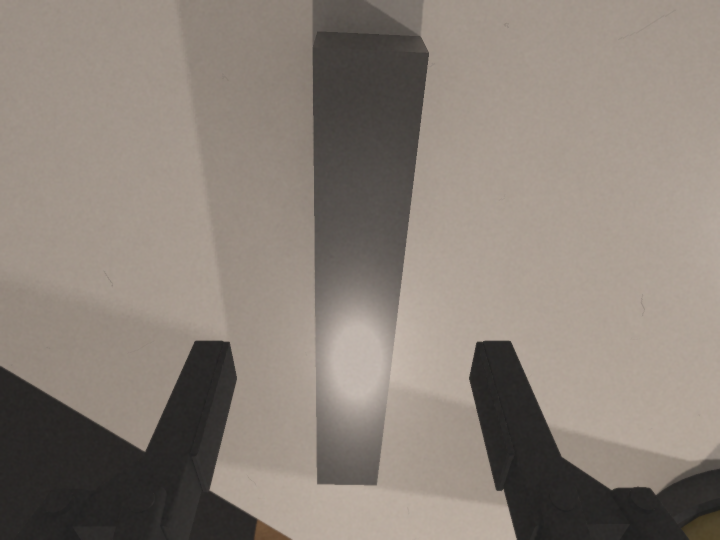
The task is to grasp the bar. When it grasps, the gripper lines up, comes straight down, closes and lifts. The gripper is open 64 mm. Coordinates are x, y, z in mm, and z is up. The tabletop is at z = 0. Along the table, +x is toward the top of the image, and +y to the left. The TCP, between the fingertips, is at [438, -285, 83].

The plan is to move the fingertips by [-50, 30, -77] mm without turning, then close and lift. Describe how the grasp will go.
A finger hits the bar on the way in.

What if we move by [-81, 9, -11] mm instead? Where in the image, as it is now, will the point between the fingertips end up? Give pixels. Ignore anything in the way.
[331, 486]

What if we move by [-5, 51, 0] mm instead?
[165, 373]

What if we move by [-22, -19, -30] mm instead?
[410, 339]

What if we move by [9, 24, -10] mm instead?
[266, 312]
